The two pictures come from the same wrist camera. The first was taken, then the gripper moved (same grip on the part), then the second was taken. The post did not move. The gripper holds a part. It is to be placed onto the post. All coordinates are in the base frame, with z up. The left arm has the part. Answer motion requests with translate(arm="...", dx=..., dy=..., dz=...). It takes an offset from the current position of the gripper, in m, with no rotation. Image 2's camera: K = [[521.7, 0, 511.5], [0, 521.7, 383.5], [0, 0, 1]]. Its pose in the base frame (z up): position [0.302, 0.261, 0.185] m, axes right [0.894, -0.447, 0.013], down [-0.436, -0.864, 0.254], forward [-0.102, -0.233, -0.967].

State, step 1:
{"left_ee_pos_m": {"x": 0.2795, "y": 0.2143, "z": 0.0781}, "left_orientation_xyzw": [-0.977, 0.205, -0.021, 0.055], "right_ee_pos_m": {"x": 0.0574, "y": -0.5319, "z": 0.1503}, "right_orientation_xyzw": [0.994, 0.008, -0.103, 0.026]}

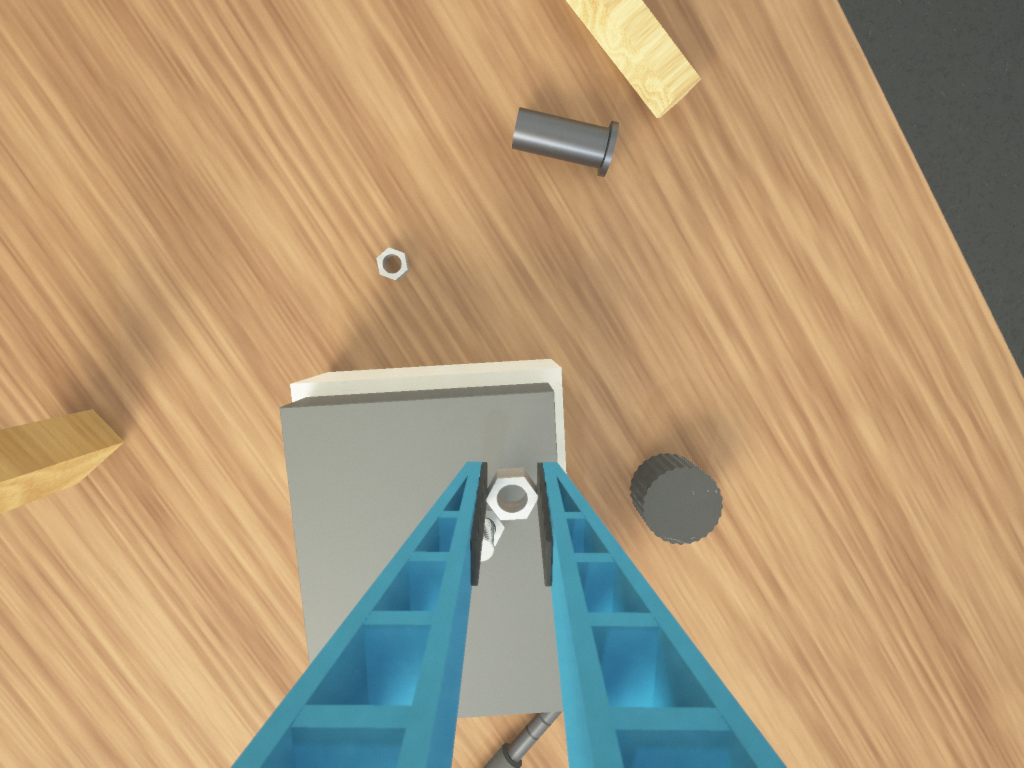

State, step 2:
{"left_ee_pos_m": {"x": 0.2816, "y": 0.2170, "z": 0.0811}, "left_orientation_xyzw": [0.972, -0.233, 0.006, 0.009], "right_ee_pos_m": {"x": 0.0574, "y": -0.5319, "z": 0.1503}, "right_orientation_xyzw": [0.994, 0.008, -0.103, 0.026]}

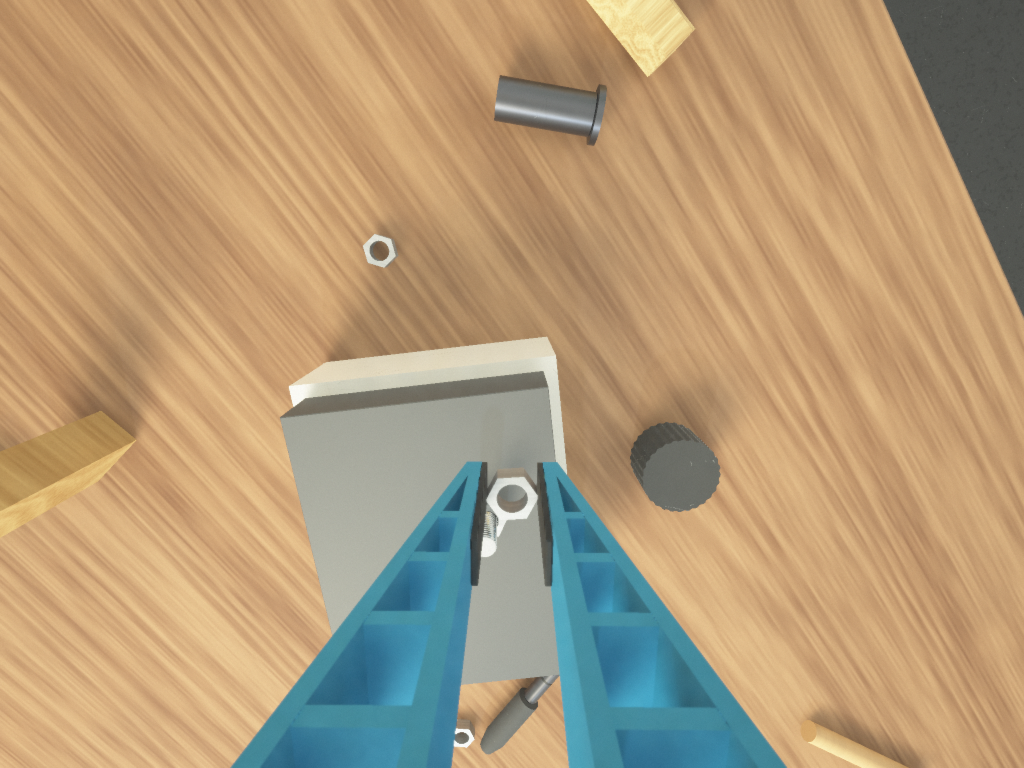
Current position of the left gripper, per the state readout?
{"x": 0.2816, "y": 0.2170, "z": 0.0811}
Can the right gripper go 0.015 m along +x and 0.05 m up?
translate(arm="right", dx=0.0150, dy=0.0000, dz=0.0500)
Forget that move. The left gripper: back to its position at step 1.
translate(arm="left", dx=-0.0021, dy=-0.0027, dz=-0.0030)
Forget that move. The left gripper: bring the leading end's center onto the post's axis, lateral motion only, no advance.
translate(arm="left", dx=-0.0152, dy=-0.0157, dz=0.0000)
